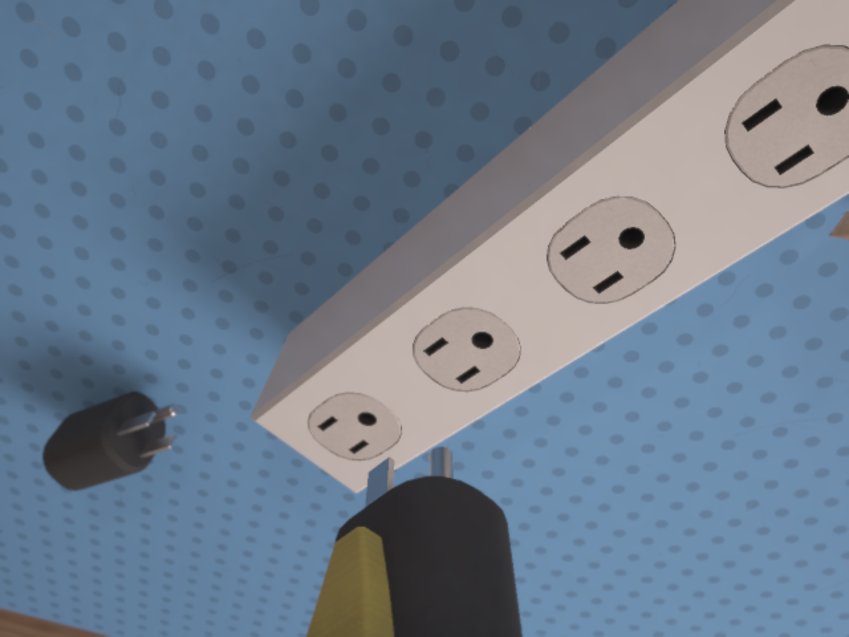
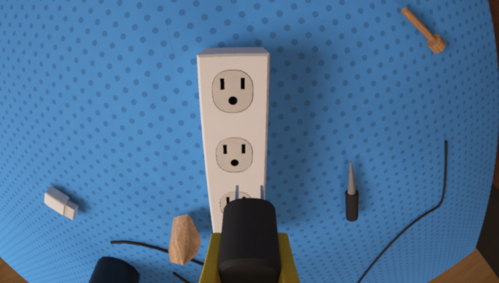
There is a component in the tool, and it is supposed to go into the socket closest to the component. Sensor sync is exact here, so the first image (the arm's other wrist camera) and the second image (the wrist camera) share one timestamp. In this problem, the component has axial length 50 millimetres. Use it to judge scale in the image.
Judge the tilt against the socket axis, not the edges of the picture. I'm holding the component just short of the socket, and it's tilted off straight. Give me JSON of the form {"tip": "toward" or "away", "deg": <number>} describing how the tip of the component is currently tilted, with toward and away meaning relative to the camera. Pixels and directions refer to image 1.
{"tip": "away", "deg": 3}
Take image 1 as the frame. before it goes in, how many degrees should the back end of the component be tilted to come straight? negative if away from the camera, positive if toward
-3°
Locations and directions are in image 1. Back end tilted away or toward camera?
toward
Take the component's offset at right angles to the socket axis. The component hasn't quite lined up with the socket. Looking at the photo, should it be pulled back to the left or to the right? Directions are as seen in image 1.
It should be pulled back to the right.
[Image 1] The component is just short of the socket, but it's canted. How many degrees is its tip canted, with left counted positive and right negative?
+6°
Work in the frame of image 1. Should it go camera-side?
No.
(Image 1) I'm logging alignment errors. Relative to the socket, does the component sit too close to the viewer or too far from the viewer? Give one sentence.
It sits too close to the viewer.
